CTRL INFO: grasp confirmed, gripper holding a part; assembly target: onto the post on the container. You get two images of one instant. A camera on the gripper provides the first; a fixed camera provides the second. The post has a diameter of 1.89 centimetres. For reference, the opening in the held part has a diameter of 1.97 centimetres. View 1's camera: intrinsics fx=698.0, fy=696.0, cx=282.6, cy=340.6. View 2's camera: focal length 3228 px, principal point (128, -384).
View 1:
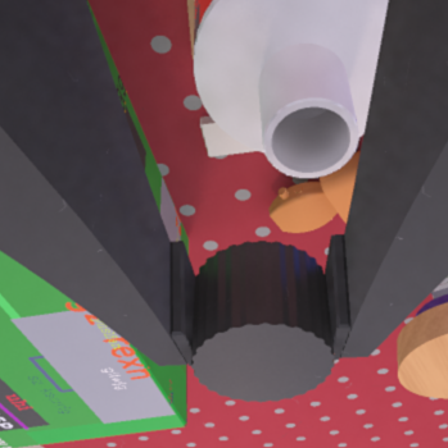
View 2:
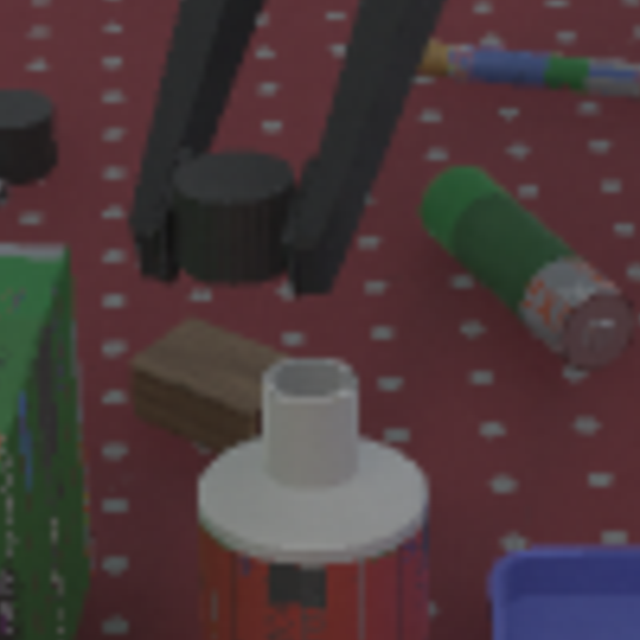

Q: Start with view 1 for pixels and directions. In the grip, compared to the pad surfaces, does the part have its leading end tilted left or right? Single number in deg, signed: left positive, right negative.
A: 0
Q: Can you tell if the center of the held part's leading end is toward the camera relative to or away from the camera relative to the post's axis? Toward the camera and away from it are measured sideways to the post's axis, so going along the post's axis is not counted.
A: Away
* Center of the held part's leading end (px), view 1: (260, 286)
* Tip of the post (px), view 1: (311, 141)
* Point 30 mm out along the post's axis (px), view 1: (327, 252)
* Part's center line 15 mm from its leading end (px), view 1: (263, 355)
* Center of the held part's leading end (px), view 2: (238, 257)
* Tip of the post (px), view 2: (310, 379)
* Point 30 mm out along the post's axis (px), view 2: (307, 238)
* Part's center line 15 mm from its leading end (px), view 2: (234, 186)
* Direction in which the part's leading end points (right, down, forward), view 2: [0.06, 0.96, 0.27]
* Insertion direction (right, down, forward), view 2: [0.03, 0.97, 0.25]
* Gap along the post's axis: 28.8 mm
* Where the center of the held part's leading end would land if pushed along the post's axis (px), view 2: (241, 393)
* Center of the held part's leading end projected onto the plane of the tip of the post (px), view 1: (254, 180)
